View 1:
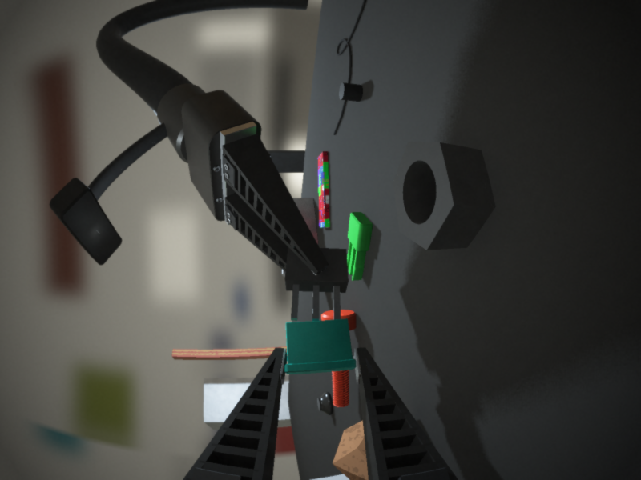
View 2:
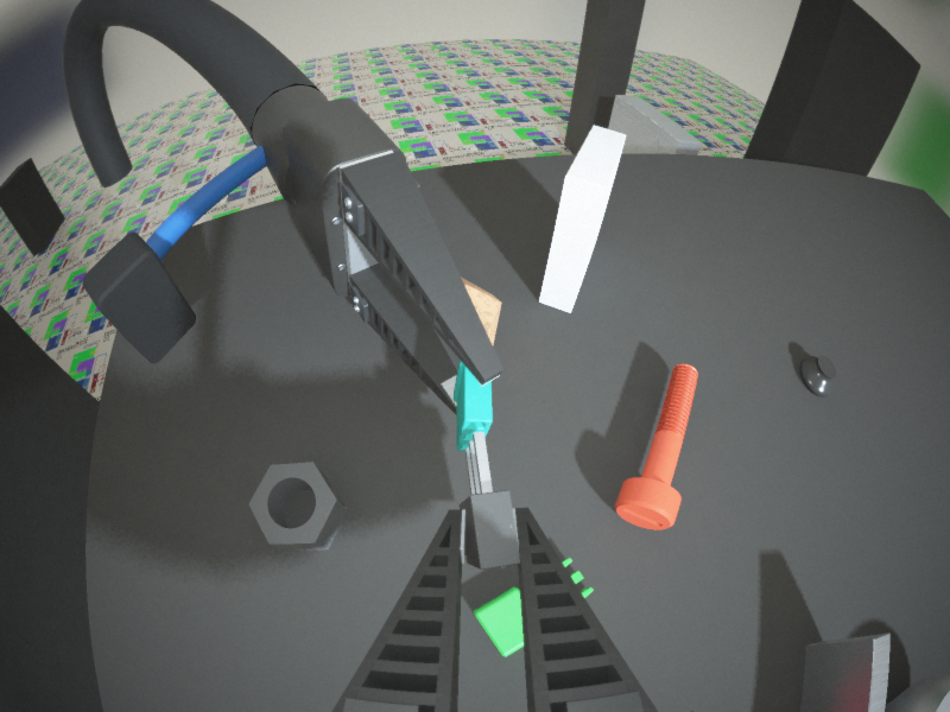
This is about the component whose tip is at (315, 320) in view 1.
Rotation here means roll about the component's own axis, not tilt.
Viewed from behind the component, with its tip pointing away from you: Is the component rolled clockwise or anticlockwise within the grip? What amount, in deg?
clockwise, 10 degrees
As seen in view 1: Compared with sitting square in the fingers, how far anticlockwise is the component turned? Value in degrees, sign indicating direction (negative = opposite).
10
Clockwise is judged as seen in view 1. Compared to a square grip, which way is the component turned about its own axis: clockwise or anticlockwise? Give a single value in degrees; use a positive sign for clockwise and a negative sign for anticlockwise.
-10
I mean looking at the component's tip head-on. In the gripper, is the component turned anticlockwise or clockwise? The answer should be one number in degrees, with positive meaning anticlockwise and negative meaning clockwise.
10
